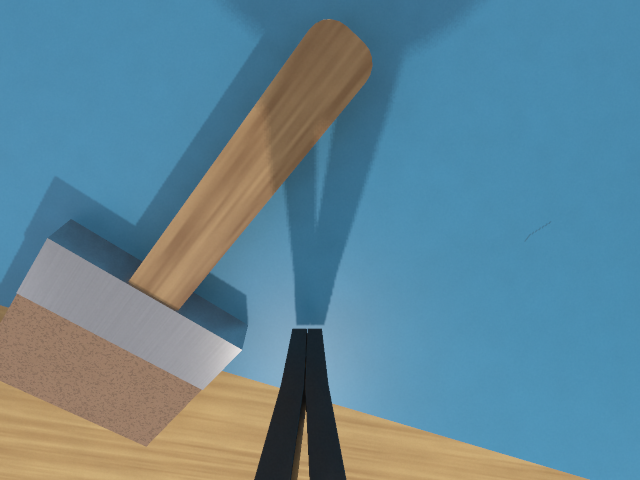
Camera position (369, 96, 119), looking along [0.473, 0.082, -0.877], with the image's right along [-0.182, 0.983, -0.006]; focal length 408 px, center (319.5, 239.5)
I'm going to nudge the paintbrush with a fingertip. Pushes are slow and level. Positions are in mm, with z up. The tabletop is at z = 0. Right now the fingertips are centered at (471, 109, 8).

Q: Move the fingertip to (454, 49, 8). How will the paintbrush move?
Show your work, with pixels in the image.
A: The push goes from (307, 342) to (134, 278).
In the image, it goes mostly left.
The center of mass is at (147, 302).
The push's line passes above the center of mass.
Pushing left, above the center of mass, turns it counterclockwise.
Answer: It slides, and turns counterclockwise by about 15° (seen from above).

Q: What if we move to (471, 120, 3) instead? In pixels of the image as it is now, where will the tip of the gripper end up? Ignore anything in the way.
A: (336, 337)

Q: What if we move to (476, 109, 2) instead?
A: (305, 341)
